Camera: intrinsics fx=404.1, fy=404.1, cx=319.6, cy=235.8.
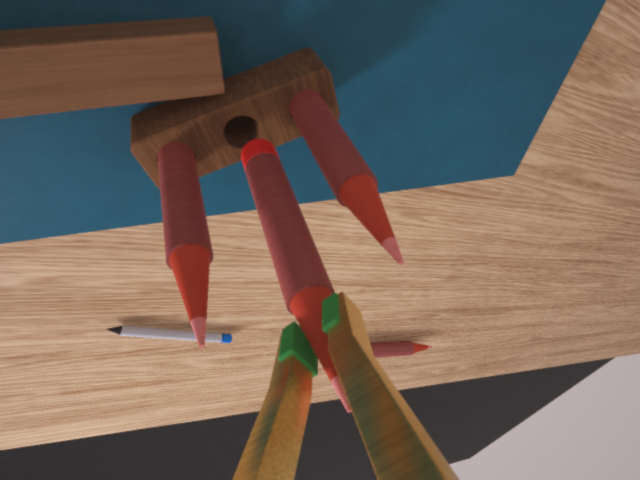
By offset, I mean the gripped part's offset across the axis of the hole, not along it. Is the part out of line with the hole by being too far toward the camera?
No
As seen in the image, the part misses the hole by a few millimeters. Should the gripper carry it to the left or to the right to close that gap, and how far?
To the left, 4.3 mm
